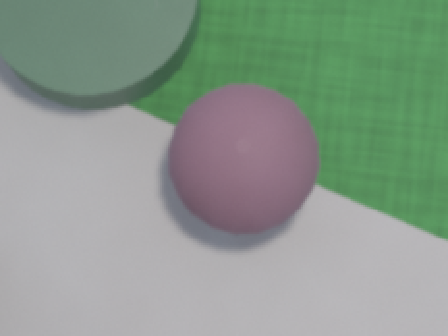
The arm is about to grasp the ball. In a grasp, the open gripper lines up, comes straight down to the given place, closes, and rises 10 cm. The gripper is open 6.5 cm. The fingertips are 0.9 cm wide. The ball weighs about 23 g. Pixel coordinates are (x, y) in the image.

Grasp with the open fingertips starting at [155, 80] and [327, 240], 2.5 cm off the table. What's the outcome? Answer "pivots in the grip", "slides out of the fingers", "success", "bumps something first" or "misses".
success
